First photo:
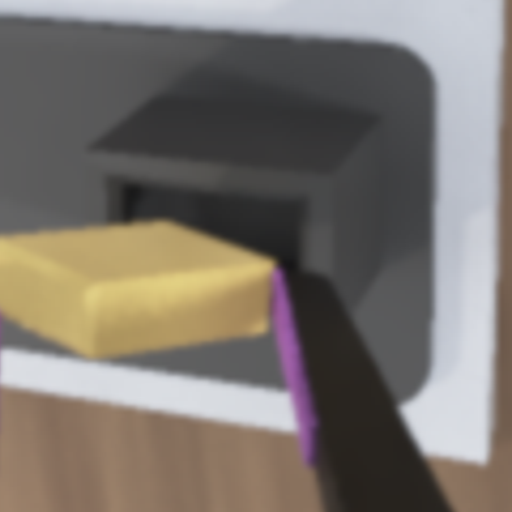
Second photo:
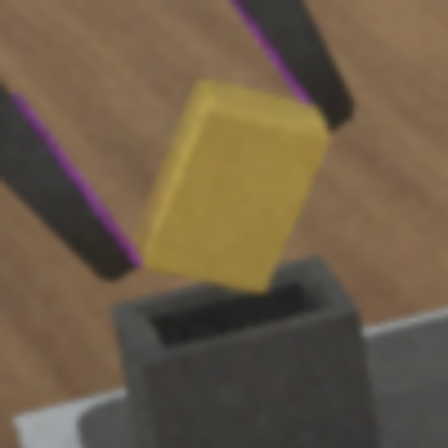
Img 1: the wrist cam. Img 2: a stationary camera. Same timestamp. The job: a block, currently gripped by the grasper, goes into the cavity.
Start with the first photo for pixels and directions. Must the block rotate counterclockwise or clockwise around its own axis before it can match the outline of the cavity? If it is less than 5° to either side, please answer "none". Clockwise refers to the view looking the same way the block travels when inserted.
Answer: none
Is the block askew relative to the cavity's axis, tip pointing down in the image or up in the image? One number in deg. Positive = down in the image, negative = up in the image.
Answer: 10
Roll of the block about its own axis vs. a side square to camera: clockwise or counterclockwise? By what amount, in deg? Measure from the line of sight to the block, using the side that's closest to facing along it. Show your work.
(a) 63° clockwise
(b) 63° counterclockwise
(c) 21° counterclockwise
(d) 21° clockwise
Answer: Across its tip, its midline runs from (217, 299) to (223, 249)
Square to the camera, that would run from (224, 300) to (217, 248)
So it's rolled about 21° clockwise
Answer: d
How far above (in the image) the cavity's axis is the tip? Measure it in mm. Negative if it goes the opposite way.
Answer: -0.2
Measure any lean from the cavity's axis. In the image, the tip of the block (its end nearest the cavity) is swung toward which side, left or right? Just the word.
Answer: right
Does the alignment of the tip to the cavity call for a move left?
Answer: yes
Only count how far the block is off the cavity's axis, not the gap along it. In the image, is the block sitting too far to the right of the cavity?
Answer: Yes
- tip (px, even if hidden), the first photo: (220, 274)
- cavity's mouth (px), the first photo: (205, 246)
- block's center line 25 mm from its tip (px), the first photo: (45, 296)
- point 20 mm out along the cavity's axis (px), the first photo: (142, 314)
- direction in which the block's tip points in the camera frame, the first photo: [0.76, 0.00, 0.65]
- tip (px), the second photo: (196, 269)
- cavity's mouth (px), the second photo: (233, 307)
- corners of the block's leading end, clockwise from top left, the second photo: (139, 246), (245, 269), (253, 292), (146, 270)
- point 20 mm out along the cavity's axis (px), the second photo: (210, 171)
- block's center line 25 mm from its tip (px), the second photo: (262, 112)
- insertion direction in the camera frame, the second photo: [0.08, 0.90, 0.43]
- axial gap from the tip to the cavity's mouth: 6.5 mm
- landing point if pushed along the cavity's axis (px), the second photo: (204, 313)
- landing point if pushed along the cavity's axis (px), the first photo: (239, 253)
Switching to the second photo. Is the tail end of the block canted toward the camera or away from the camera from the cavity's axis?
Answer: toward
